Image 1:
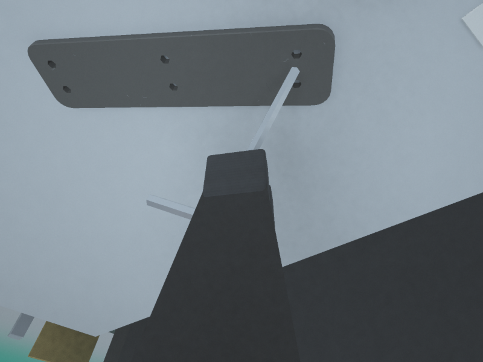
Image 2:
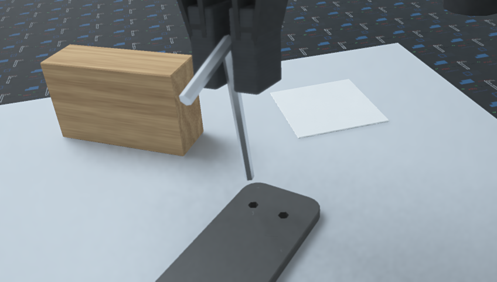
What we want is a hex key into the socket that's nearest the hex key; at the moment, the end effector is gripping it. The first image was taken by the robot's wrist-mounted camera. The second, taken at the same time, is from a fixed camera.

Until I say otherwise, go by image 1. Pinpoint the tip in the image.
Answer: [295, 70]

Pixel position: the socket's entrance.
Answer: [296, 54]

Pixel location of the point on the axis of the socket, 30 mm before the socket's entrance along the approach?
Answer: [293, 91]

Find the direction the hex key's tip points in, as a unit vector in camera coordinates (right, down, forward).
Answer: [0.41, -0.79, 0.46]

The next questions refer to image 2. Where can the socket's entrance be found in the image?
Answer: [253, 204]

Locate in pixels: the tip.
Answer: [249, 177]

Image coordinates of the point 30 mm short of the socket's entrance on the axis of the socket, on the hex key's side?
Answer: [248, 149]

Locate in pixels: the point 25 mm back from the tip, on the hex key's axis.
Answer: [243, 141]

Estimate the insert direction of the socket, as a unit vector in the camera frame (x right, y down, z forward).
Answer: [0.07, 0.84, 0.54]

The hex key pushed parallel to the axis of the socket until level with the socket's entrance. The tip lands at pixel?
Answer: [251, 204]

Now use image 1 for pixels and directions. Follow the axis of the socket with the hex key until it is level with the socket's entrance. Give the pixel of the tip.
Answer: [296, 52]

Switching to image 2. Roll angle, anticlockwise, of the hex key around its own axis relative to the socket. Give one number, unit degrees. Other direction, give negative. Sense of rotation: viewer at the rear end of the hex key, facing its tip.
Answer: 3.1

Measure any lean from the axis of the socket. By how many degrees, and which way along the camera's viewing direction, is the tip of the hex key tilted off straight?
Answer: 18.3° away from the camera
